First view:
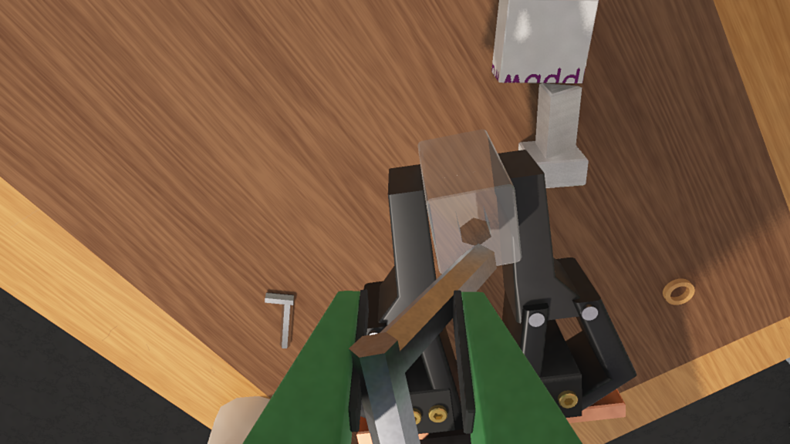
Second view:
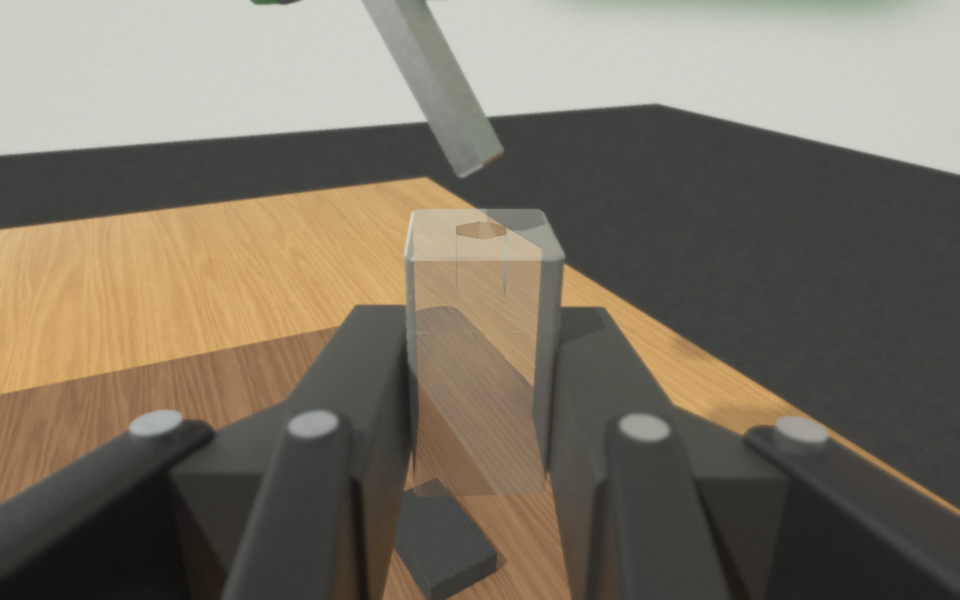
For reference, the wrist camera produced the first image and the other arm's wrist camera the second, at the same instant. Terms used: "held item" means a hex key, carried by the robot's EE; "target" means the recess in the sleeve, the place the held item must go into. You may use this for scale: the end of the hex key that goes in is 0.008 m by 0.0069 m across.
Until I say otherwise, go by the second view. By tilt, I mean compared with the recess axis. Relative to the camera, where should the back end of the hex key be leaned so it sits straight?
Toward the camera
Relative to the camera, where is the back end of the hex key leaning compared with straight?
Away from the camera
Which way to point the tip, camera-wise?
Away from the camera.
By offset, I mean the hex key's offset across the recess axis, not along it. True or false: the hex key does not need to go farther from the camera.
False
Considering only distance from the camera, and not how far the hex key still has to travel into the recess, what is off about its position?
It is too close to the camera
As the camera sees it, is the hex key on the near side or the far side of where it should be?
the near side
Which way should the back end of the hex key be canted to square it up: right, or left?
It should be canted right.
